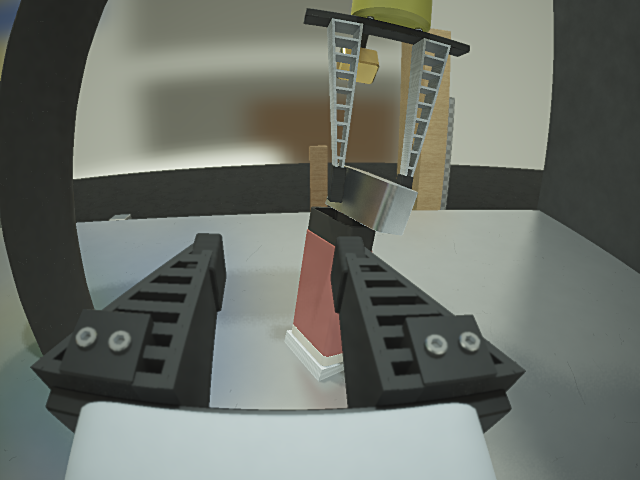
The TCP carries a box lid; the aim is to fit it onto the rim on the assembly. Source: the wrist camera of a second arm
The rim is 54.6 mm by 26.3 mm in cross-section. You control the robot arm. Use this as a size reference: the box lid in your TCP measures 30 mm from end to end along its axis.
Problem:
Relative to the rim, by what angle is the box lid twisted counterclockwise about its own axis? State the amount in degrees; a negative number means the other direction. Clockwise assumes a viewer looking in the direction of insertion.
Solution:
4.2
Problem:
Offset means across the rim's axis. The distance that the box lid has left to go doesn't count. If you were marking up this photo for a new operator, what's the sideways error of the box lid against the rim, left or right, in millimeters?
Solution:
Right, 14.5 mm
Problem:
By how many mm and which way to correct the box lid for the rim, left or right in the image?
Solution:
14.5 mm left
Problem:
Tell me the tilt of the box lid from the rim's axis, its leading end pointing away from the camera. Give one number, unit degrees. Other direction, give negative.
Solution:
-3.0
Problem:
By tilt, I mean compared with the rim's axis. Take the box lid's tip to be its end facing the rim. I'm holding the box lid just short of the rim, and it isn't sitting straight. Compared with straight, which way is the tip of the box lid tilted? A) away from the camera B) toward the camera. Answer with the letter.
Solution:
B
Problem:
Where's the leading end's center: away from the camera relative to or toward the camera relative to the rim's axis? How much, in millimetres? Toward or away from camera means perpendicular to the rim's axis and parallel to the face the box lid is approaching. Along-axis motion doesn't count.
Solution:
Can't tell exactly from this view: somewhere between 31.0 mm toward and 17.0 mm toward. A closer look or another angle would help.
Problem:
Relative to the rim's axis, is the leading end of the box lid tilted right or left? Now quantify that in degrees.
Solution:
left, 8.4 degrees
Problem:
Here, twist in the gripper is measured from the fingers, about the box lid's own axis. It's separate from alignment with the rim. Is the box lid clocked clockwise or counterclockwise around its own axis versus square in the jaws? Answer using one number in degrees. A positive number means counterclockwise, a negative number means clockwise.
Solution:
29.4
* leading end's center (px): [362, 218]
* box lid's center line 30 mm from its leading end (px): [376, 177]
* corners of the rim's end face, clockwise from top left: [309, 206], [336, 207], [379, 227], [350, 227]
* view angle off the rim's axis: 77.0 degrees
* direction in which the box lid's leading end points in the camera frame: [-0.30, 0.92, 0.26]
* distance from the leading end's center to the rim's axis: 24.0 mm
